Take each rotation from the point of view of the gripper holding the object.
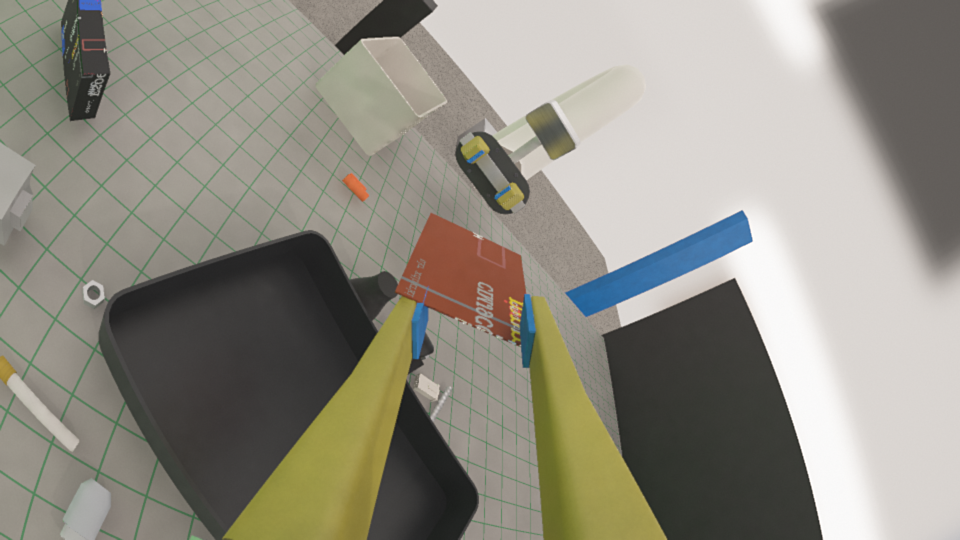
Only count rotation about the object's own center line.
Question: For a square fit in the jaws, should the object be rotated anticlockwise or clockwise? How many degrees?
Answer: anticlockwise, 22°
